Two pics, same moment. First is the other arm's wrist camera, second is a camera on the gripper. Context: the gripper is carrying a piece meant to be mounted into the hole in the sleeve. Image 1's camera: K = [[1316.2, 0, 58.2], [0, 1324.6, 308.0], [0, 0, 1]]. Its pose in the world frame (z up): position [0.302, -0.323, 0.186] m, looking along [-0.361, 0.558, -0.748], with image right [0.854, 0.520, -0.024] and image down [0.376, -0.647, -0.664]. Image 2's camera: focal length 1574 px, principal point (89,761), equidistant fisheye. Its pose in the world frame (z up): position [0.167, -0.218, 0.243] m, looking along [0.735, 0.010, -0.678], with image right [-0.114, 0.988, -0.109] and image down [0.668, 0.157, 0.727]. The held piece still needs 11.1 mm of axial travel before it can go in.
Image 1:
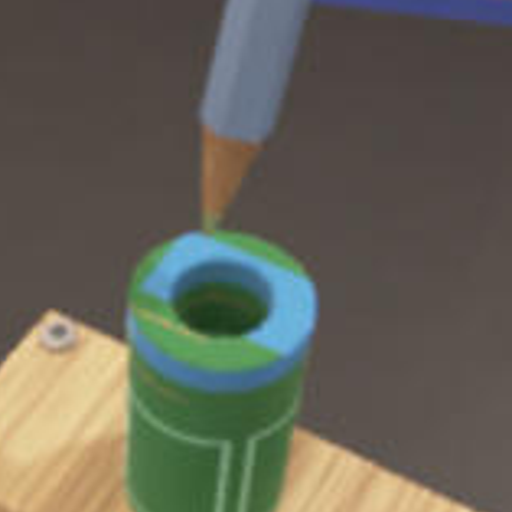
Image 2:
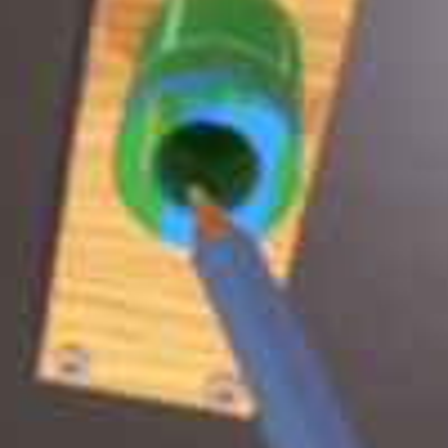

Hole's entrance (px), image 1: (222,296)
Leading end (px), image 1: (205,237)
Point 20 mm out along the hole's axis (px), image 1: (233,185)
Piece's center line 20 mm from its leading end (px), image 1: (243,94)
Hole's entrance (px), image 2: (206,170)
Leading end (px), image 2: (193,189)
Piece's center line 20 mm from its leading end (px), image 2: (234,276)
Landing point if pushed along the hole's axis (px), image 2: (198,152)
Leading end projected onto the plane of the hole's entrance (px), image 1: (200,296)
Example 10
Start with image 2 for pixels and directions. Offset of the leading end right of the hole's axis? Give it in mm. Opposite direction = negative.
-1.4
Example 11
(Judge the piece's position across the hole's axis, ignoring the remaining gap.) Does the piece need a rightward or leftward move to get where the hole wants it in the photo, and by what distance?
Rightward, 1.4 mm
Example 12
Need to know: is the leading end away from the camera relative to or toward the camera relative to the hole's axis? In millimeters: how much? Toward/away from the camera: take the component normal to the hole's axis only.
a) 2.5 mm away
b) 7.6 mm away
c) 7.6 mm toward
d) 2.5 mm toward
d
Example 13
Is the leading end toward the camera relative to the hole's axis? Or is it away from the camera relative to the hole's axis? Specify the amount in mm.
Toward, 2.5 mm
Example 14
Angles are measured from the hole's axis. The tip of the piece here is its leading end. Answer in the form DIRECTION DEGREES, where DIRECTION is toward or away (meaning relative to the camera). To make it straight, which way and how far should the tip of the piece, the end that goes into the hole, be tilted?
away 3
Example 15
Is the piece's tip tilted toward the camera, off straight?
Yes.
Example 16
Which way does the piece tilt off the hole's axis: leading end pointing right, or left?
Left
